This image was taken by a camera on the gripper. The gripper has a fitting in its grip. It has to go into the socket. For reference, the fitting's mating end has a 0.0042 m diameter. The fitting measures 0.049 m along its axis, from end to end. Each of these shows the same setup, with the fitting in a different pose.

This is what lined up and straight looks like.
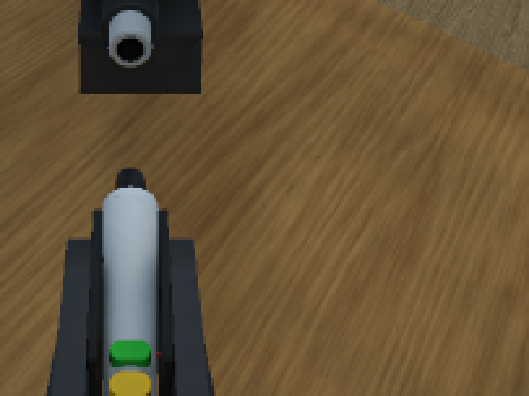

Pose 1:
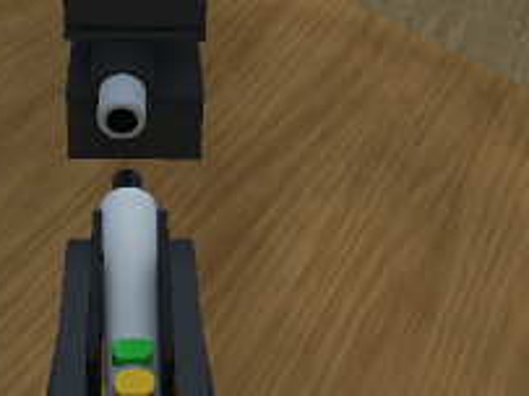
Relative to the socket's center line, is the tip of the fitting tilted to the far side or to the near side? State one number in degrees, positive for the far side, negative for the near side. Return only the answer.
1
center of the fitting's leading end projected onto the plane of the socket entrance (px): (128, 120)

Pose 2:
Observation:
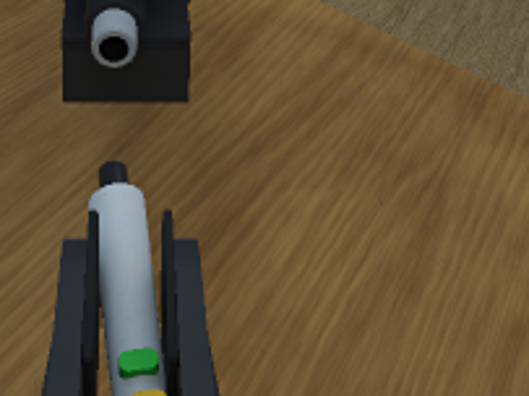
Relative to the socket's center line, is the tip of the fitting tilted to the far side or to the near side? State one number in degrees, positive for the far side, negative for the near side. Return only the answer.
-9
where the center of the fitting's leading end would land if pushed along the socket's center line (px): (115, 69)

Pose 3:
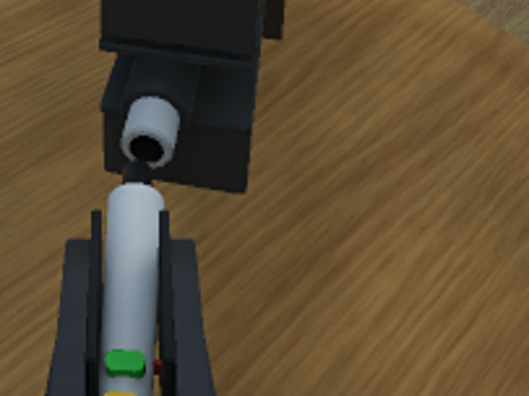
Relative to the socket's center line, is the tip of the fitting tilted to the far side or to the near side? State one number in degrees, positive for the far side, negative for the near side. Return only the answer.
-1
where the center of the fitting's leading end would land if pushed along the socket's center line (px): (140, 161)

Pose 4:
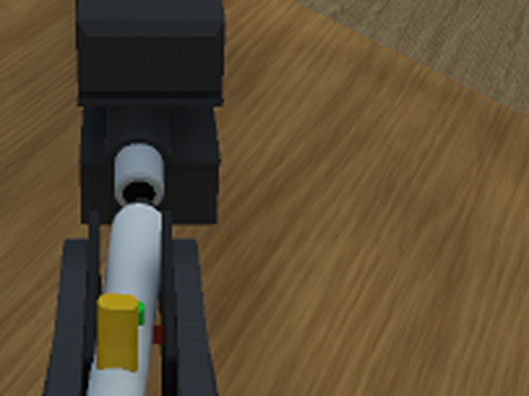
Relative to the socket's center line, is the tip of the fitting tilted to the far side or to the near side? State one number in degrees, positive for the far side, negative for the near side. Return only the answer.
20
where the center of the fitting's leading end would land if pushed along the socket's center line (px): (142, 172)

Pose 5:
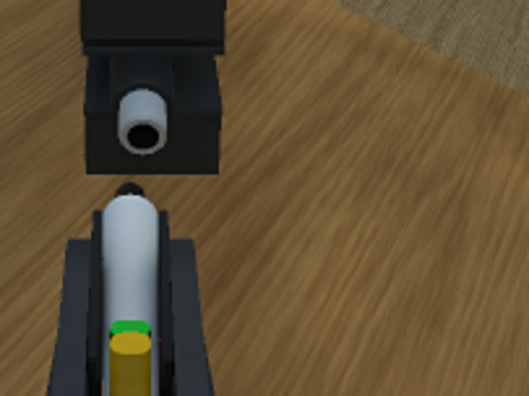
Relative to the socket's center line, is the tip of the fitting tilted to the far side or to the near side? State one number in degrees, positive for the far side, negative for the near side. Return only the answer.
10
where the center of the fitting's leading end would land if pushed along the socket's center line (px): (130, 136)

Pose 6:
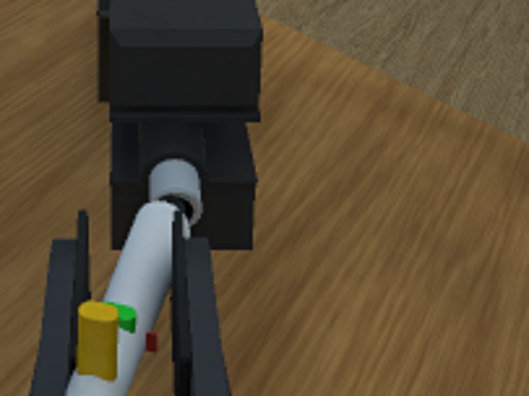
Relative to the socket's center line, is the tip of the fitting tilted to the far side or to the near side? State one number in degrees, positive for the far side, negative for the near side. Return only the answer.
14
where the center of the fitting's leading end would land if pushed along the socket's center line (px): (169, 193)

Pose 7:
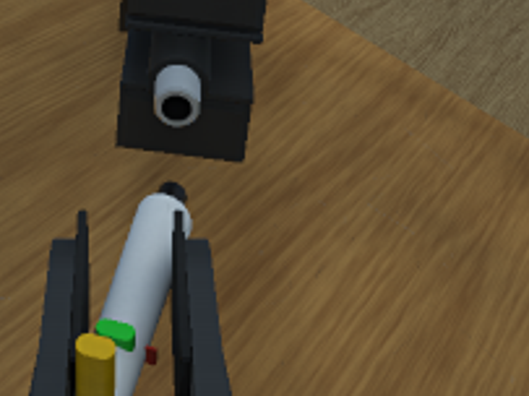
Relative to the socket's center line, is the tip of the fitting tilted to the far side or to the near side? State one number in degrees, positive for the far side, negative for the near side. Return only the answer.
5
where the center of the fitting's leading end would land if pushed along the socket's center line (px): (177, 109)
